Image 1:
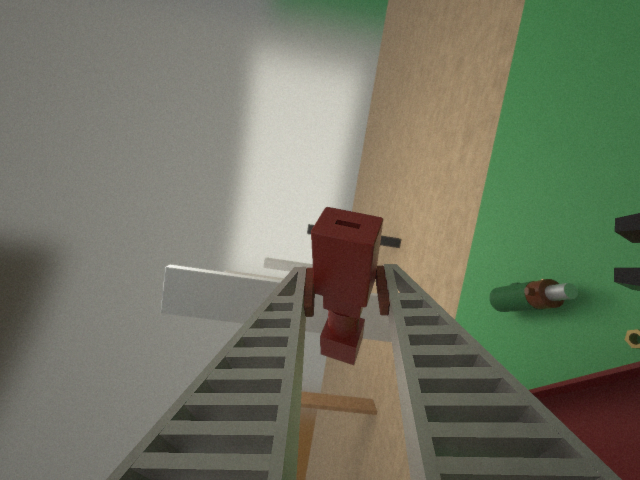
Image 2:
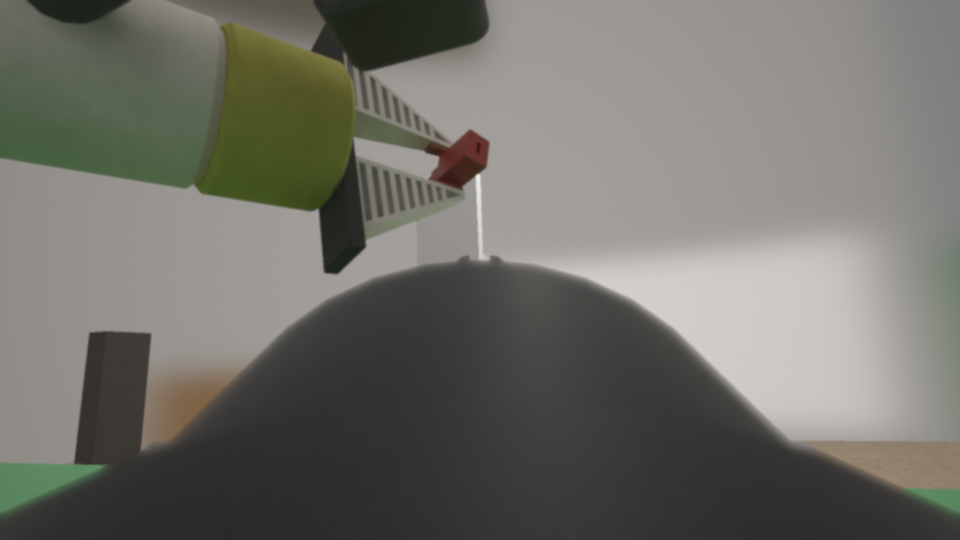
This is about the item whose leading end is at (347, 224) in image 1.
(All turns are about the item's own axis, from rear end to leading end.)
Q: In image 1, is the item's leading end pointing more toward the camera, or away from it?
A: toward
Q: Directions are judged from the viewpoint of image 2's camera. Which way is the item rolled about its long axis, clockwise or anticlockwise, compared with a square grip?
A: clockwise
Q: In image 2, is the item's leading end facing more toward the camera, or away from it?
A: toward
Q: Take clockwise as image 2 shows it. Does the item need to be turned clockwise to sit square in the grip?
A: no
